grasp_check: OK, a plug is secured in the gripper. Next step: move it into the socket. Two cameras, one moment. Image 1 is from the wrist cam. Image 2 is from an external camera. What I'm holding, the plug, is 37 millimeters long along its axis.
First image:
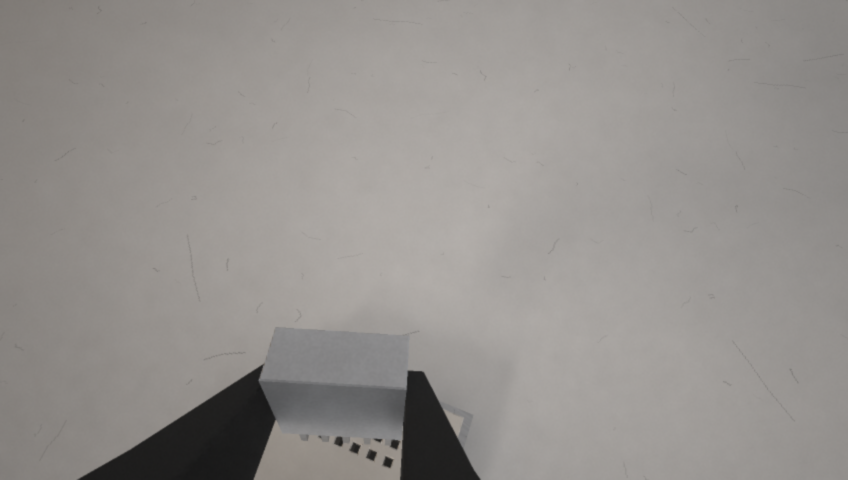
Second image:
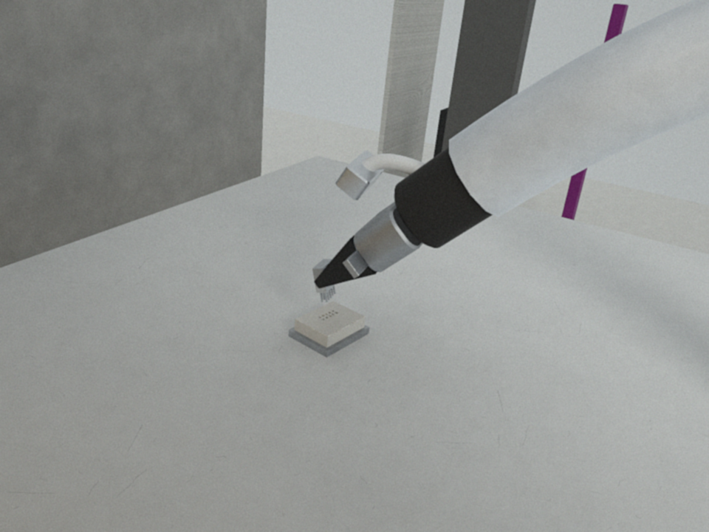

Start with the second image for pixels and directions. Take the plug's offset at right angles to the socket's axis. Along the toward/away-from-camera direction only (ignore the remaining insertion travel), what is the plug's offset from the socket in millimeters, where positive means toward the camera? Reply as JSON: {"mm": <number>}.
{"mm": 1.0}
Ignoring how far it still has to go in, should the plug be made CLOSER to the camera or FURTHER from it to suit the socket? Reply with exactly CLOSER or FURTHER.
FURTHER
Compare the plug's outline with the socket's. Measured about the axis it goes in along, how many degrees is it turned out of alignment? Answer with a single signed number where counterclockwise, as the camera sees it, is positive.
+18 degrees
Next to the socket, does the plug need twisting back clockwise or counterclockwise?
clockwise
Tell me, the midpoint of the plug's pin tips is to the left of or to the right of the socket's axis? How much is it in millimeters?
left, 1.0 mm
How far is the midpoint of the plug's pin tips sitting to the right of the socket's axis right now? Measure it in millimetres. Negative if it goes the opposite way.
-1.0
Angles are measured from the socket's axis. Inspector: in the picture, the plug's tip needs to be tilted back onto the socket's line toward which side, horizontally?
Left
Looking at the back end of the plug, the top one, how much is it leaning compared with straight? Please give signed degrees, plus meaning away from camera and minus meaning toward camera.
+6°
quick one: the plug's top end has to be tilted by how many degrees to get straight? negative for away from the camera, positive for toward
+6°
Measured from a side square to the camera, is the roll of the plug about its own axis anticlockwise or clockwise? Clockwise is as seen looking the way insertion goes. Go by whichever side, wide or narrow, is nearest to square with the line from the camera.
clockwise
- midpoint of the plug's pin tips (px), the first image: (348, 429)
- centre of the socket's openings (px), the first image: (359, 438)
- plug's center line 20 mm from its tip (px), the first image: (343, 395)
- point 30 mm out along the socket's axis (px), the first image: (349, 428)
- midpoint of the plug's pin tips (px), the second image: (328, 297)
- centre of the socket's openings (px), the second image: (328, 314)
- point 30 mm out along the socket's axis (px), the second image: (330, 288)
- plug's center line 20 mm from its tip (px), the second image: (325, 279)
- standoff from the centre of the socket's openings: 20.4 mm
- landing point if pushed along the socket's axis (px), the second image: (327, 315)
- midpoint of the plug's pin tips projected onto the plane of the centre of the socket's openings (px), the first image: (354, 436)
